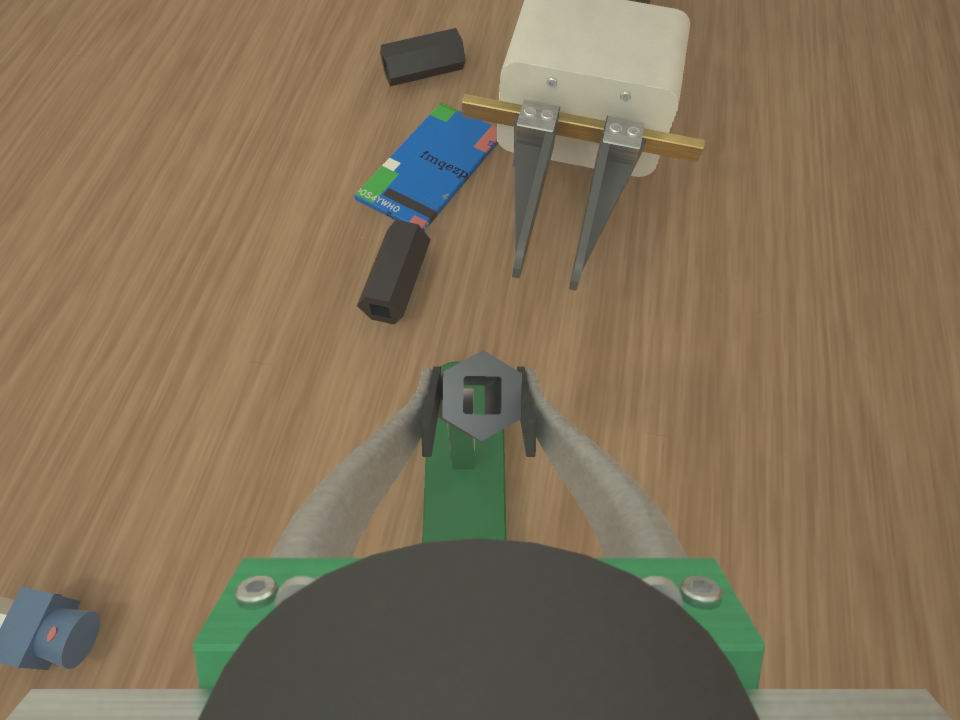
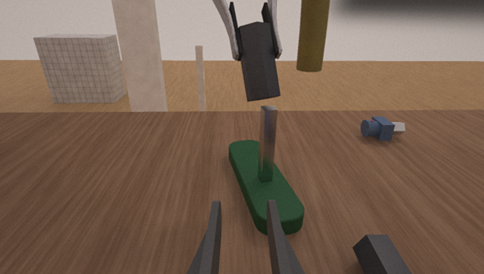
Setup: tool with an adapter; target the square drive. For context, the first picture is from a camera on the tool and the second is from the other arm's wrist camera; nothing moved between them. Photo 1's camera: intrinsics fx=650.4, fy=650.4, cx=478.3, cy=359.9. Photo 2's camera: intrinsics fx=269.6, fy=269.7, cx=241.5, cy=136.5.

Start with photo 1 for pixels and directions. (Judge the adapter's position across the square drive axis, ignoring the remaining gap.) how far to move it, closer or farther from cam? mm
farther, 2.5 mm
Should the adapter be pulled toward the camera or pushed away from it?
pushed
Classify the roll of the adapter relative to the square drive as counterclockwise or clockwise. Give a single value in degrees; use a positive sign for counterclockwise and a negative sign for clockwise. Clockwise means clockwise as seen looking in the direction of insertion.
0
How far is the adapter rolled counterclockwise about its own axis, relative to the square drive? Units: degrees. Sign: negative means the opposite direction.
0
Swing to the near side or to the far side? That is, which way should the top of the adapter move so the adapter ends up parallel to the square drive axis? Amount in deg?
23° to the far side
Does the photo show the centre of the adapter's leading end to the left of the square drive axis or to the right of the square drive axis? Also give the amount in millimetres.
3.3 mm right
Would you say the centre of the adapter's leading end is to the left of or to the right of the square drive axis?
Right
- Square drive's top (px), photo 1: [459, 401]
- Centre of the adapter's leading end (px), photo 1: [469, 400]
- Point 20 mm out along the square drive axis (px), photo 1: [458, 374]
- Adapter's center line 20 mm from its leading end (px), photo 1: [474, 398]
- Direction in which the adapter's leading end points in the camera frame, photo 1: [-0.08, 0.09, 0.99]
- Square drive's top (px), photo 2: [269, 107]
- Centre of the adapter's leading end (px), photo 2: [263, 98]
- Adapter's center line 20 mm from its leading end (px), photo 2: [258, 69]
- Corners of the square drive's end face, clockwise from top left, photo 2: [260, 106], [273, 105], [278, 109], [264, 110]
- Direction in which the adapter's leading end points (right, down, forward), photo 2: [0.16, 0.98, 0.09]
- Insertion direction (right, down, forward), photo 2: [-0.01, 0.90, 0.44]
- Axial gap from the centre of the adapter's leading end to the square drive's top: 5.8 mm
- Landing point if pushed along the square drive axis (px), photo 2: [263, 107]
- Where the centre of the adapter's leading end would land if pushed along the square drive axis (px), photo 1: [469, 407]
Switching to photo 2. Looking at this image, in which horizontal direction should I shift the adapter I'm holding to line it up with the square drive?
To the right.
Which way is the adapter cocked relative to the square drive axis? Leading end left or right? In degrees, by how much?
12° right
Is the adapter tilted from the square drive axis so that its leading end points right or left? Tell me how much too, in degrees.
12° right
